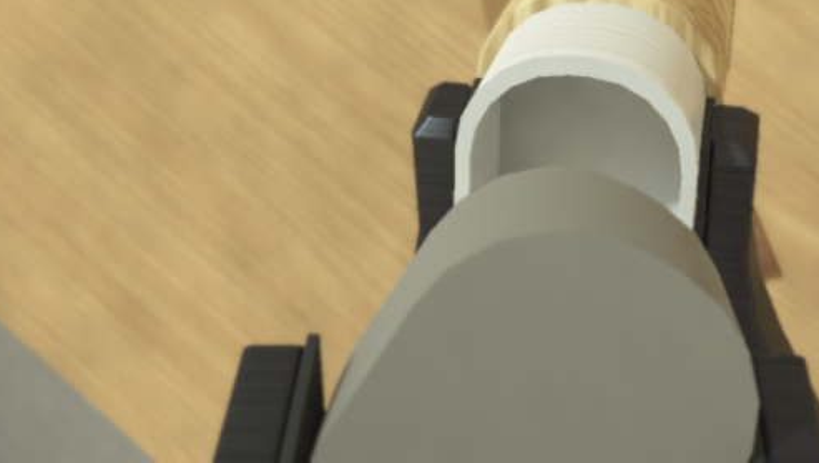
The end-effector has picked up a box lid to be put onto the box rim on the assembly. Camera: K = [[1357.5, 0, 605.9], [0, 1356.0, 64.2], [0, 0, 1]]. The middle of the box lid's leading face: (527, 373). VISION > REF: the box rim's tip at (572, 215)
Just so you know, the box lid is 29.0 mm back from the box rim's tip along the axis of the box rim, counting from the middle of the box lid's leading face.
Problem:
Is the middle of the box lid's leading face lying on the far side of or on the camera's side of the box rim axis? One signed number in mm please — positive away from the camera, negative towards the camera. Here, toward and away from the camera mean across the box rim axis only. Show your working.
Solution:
Leading end at (527, 373), box rim at (572, 215)
Gap along the axis ≈ 29.0 mm
Pushed straight on, it lands at (567, 246)
Its miss has a component of 31.2 px away from the camera
Scale that way ≈ 7.08 px/mm
Offset = 31.2 / 7.08 = 4.4 mm
=> 4.4
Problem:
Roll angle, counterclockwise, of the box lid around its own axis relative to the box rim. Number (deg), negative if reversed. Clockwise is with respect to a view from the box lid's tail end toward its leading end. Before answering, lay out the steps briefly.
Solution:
Across its leading end, its midline runs from (390, 291) to (660, 452)
Matched to the box rim, that would run from (366, 367) to (686, 379)
So it's rolled about 30° clockwise
=> -30
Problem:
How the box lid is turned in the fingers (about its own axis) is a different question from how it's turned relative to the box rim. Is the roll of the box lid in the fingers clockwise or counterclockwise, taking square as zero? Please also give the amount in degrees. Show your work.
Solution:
Across its leading end, its midline runs from (390, 291) to (660, 452)
Square in the fingers, that would run from (366, 370) to (687, 376)
So it's rolled about 31° clockwise
=> Clockwise, 31°
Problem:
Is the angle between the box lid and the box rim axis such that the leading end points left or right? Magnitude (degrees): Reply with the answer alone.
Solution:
Left, 7°
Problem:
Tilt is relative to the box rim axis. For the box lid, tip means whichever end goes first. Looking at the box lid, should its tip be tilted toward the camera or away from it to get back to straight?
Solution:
toward
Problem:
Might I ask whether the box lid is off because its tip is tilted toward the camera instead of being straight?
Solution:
No
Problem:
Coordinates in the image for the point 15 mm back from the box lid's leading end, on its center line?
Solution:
(526, 437)
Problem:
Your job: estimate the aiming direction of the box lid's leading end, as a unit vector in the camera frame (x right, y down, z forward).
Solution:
[-0.05, -0.19, 0.98]
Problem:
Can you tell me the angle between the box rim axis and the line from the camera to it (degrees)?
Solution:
27°
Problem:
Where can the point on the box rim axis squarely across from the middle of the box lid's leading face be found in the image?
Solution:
(533, 337)
